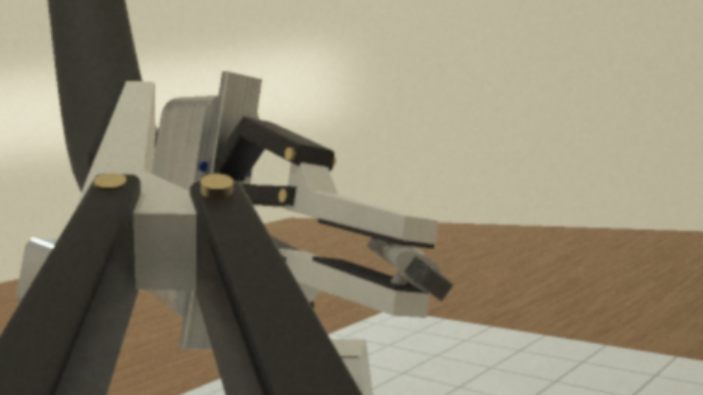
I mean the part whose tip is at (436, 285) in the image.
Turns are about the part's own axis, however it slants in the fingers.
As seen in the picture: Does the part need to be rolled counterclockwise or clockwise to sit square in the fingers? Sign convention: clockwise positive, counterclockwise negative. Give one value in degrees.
-27

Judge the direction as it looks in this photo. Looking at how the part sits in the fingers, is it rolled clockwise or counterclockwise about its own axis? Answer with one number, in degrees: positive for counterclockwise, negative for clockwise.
-27

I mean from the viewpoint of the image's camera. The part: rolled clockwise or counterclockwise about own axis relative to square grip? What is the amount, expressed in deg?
clockwise, 27°
